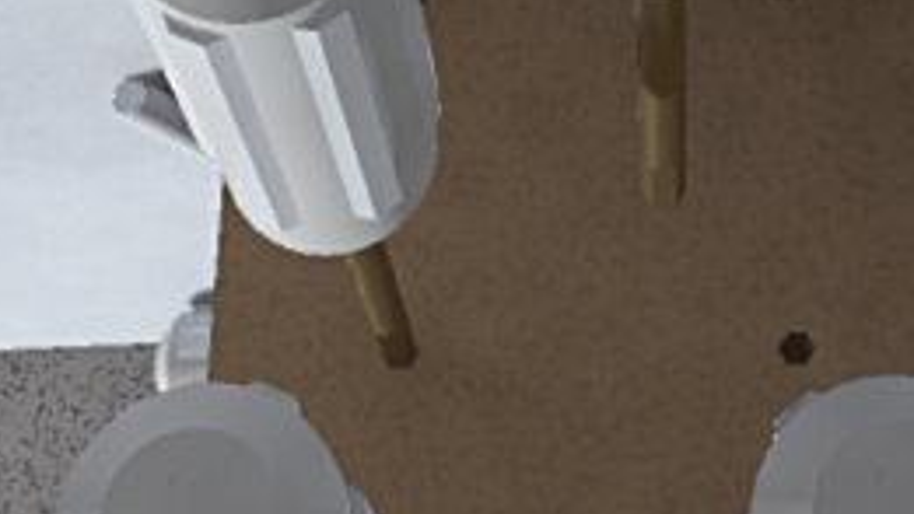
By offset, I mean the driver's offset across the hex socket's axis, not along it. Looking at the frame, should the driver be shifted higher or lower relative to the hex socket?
Higher
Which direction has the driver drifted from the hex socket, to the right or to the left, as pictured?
It has drifted to the left.
